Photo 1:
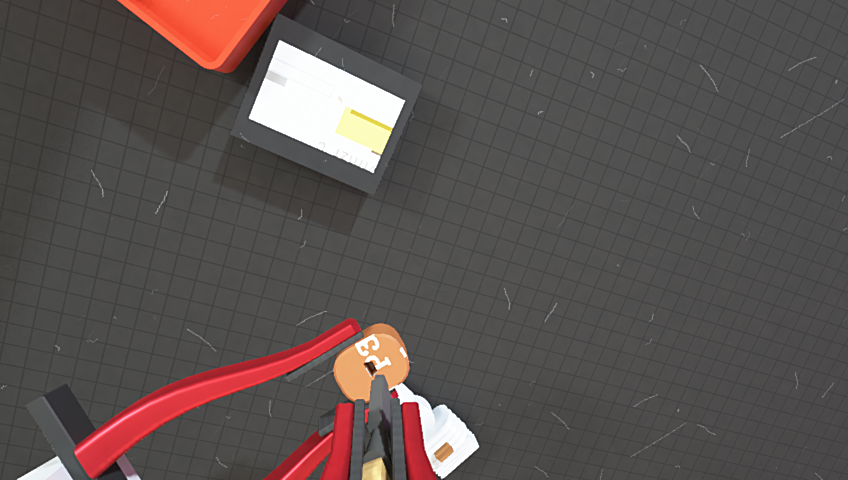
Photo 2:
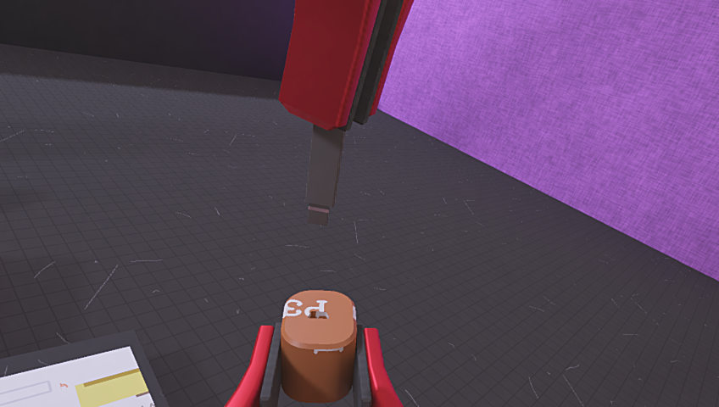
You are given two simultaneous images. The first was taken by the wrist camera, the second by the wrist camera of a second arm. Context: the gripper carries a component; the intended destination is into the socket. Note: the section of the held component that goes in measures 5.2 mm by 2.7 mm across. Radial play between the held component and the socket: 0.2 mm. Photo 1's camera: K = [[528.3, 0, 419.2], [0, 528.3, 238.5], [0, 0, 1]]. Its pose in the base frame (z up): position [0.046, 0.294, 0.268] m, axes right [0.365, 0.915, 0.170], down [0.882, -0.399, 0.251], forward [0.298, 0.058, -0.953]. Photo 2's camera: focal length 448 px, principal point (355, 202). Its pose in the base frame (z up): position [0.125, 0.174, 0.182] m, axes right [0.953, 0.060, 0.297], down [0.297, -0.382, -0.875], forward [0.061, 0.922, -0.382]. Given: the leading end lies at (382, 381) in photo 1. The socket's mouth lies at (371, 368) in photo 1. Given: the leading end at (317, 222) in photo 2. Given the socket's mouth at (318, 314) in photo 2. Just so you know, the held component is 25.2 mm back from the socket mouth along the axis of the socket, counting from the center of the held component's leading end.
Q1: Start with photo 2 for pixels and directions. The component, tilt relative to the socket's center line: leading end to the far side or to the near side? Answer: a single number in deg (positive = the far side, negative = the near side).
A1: 4
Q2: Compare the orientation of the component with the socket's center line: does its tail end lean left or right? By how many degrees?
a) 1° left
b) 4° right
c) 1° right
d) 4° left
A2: b
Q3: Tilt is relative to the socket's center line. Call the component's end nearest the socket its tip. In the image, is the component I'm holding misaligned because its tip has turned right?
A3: No
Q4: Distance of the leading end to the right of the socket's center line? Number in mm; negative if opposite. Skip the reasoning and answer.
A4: -1
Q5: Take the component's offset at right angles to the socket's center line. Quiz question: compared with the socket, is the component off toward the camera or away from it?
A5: Away from it
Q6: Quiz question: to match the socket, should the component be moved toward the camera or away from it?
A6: Toward it
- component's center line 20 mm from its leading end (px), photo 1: (380, 413)
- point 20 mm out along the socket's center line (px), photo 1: (370, 387)
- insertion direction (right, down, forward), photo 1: [-0.08, -0.04, 1.00]
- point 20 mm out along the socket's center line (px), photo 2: (321, 248)
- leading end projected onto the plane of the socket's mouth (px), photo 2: (314, 304)
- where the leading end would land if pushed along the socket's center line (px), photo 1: (381, 358)
